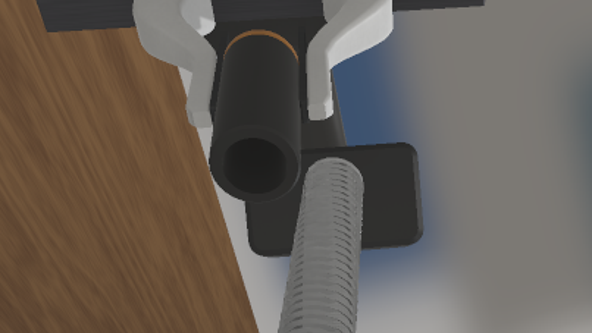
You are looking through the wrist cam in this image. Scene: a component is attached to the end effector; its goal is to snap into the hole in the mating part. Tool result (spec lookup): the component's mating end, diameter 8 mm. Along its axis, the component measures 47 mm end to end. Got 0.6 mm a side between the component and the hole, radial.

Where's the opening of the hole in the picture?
[255, 166]

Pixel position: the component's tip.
[334, 182]

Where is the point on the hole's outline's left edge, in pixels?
[222, 165]

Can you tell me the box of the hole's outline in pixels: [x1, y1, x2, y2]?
[222, 138, 287, 193]

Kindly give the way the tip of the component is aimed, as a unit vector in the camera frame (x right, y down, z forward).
[-0.01, -0.64, 0.77]

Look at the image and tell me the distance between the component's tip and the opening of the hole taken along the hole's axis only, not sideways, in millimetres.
8.7

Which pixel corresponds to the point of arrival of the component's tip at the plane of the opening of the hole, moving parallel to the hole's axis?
[331, 148]

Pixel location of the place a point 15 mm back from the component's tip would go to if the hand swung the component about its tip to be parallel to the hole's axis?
[339, 252]

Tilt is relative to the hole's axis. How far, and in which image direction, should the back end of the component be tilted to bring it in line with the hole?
6° to the right

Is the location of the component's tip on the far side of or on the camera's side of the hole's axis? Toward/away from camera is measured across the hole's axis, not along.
Camera's side

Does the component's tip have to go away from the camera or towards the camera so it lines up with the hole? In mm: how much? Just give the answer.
3.3 mm away

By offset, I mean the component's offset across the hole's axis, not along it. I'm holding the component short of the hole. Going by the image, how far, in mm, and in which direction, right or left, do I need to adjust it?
10.7 mm, left

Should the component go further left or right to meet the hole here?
left

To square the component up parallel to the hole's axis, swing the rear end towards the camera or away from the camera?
Away

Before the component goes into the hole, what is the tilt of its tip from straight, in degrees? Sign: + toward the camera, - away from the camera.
-3°
